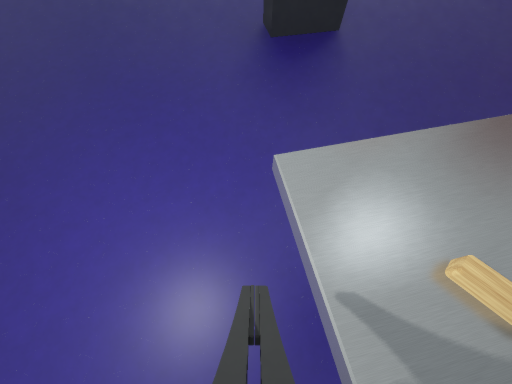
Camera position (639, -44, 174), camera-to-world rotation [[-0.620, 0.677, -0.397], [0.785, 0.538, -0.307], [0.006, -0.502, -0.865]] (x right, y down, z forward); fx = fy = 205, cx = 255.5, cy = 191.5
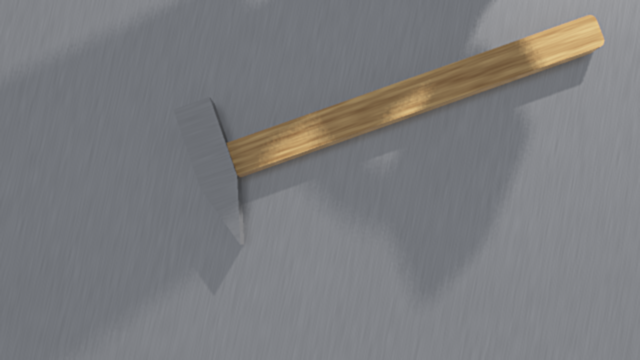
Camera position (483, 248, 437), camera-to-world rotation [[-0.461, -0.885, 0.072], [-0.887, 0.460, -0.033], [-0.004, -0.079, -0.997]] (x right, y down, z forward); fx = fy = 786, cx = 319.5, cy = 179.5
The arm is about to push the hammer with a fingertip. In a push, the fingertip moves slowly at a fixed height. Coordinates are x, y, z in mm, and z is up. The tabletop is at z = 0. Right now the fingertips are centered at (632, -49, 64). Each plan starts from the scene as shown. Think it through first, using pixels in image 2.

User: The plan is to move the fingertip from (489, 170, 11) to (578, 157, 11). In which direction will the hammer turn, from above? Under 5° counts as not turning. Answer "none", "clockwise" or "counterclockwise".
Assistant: Center of mass: (243, 151)
Path: (445, 166) to (388, 13)
Looking along the push, its line passes 101 mm right of the center of mass.
Pushing on the right turns it counterclockwise.
Answer: counterclockwise

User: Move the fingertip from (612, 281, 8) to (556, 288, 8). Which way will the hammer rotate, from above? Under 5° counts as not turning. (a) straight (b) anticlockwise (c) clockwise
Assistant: Center of mass: (243, 151)
Path: (163, 63) to (196, 159)
Looking along the push, its line passes 26 mm right of the center of mass.
Pushing on the right turns it counterclockwise.
Answer: b

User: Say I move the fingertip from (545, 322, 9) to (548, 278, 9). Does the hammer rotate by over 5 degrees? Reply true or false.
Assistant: Center of mass: (243, 151)
Path: (150, 204) to (219, 163)
Looking along the push, its line passes 2 mm left of the center of mass.
That leaves almost no lever to turn it.
Answer: false

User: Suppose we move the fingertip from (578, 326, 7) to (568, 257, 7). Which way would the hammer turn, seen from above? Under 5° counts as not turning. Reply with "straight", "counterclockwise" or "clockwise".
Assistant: Center of mass: (243, 151)
Path: (117, 155) to (237, 113)
Looking along the push, its line passes 22 mm left of the center of mass.
Pushing on the left turns it clockwise.
Answer: clockwise

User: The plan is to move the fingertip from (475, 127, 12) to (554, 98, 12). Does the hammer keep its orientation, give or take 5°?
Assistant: Center of mass: (243, 151)
Path: (526, 153) to (505, 3)
Looking along the push, its line passes 153 mm right of the center of mass.
Pushing on the right turns it counterclockwise.
Answer: No
